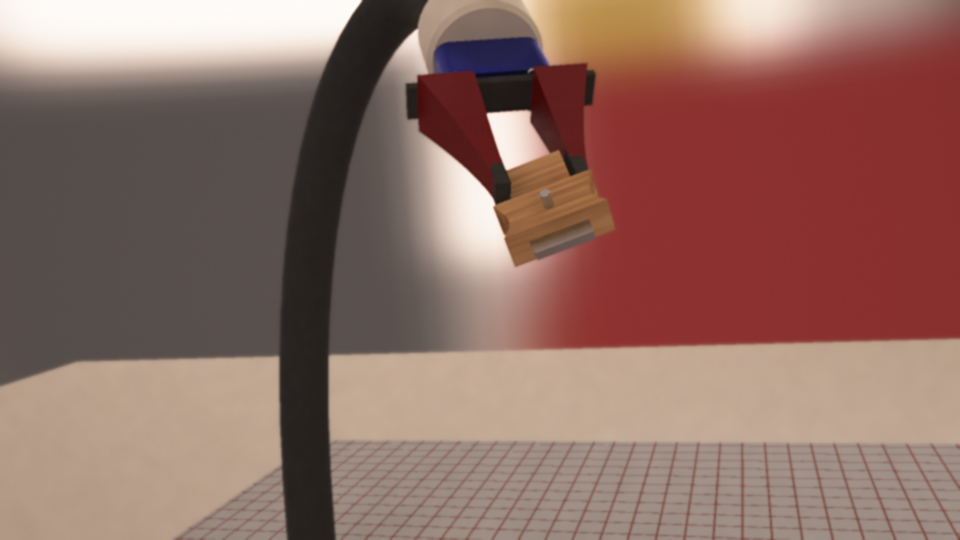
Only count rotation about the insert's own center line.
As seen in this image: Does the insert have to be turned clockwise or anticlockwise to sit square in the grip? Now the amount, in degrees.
Clockwise, 19 degrees
